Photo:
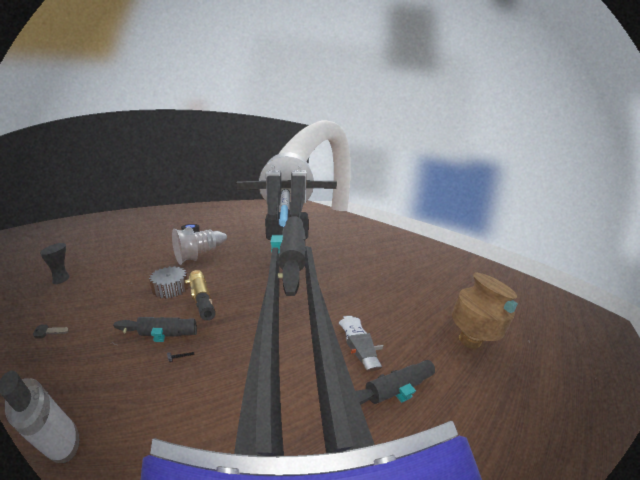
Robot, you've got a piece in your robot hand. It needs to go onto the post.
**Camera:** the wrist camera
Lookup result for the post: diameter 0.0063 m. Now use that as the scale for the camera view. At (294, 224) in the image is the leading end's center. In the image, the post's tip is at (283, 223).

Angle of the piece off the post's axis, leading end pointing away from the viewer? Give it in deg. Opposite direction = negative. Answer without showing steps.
-1
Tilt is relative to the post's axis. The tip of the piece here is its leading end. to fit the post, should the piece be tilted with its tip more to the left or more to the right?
left
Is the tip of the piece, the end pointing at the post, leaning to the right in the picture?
Yes
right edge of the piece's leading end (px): (302, 224)
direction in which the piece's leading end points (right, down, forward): [-0.09, -0.48, 0.87]
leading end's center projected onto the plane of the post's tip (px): (294, 222)
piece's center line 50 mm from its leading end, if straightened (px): (295, 259)
